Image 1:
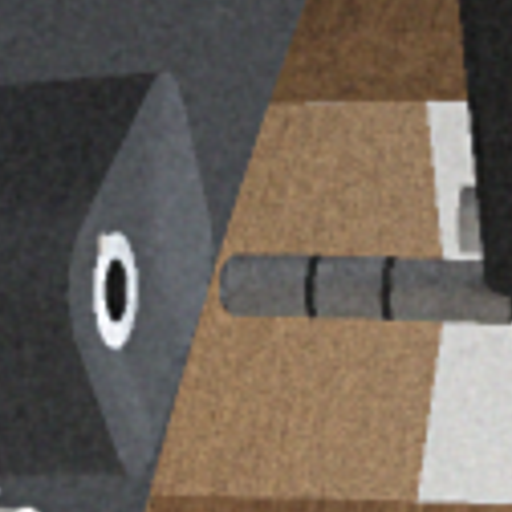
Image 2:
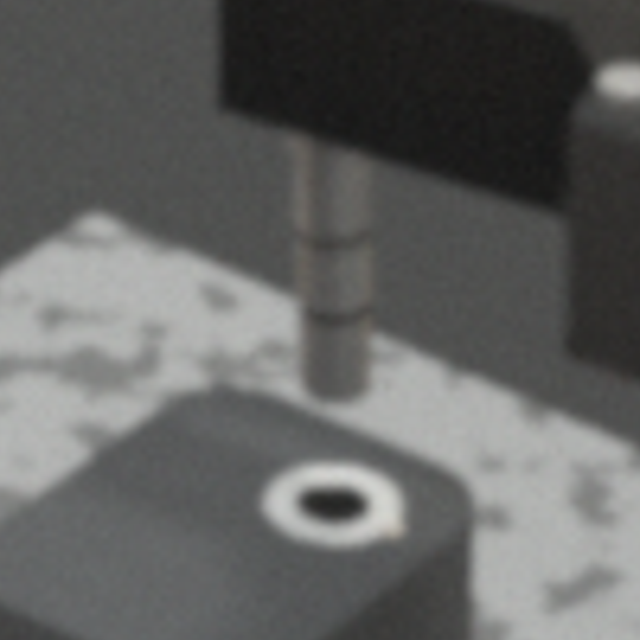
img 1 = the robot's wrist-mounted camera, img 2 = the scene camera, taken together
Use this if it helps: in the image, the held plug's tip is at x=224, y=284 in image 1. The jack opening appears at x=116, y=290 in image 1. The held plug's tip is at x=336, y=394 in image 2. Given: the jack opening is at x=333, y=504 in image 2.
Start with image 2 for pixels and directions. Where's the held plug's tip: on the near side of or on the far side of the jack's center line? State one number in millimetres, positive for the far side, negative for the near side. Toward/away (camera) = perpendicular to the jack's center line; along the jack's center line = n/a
-0.3
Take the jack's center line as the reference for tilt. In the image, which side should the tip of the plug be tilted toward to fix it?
Left
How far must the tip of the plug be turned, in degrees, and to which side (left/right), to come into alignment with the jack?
2 degrees, left
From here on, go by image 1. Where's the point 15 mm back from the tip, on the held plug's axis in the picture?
x=370, y=288
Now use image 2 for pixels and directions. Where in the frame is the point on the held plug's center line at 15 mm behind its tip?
x=332, y=247
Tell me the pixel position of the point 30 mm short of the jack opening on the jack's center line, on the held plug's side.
x=338, y=215
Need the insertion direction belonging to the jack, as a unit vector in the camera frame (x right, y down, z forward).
[0.06, 0.91, 0.41]
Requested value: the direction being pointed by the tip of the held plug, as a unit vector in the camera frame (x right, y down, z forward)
[0.09, 0.92, 0.38]
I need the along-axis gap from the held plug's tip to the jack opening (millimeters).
11.8 mm
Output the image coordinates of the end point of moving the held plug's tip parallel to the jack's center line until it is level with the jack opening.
x=334, y=506
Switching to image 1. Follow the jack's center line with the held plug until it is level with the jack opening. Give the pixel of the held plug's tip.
x=115, y=287
